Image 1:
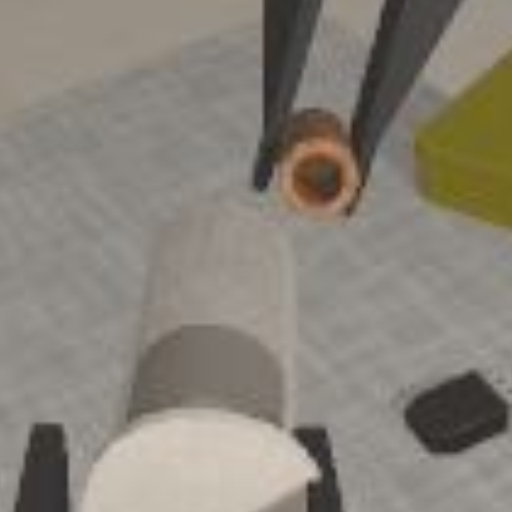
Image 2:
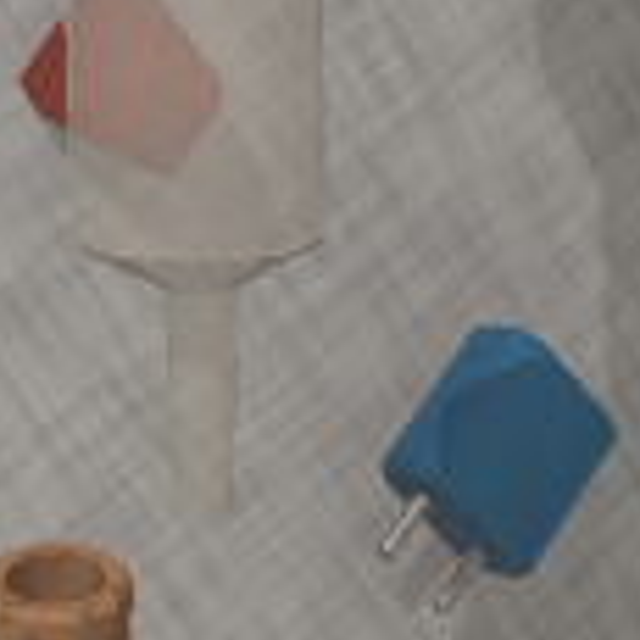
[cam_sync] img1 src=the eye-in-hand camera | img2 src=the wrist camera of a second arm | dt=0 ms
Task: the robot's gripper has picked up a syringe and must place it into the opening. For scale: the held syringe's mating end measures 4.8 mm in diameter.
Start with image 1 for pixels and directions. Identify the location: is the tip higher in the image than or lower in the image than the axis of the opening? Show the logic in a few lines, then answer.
Tip at (228, 202), opening at (318, 179)
Gap along the axis ≈ 2.0 mm
Pushed straight in, it lands at (229, 198)
Its miss has a component of 20.0 px down in the image
Scale that way ≈ 8.01 px/mm
Offset = 20.0 / 8.01 = 2.5 mm
So: lower
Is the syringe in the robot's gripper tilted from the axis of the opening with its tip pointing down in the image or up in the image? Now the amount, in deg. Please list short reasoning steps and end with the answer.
Tip at (228, 202)
50 mm back along its center line: (204, 430)
If it were straight, that would be at (213, 331)
The difference has a component of 102.6 px down in the image
At about 10.61 px/mm, that's 102.6 / 10.61 = 9.7 mm
Its tail end leans asin(9.7 / 50) = 11° that way, so its tip points up in the image
So: 11° up
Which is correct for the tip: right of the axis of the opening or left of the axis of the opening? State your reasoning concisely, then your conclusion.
Tip at (228, 202), opening at (318, 179)
Gap along the axis ≈ 2.0 mm
Pushed straight in, it lands at (229, 198)
Its miss has a component of 88.8 px left
Scale that way ≈ 8.12 px/mm
Offset = 88.8 / 8.12 = 10.9 mm
So: left
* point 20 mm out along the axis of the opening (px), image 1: (324, 218)
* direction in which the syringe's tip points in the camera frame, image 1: [0.07, -0.37, 0.92]
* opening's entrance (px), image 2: (55, 577)
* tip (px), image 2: (204, 510)
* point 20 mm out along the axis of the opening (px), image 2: (54, 283)
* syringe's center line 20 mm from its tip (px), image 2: (199, 211)
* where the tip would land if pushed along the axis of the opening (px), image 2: (202, 537)
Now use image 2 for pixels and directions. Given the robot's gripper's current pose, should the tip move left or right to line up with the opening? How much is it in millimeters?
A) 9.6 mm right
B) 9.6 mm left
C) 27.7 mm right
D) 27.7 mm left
B
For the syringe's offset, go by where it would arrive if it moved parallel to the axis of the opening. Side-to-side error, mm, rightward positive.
9.6 mm
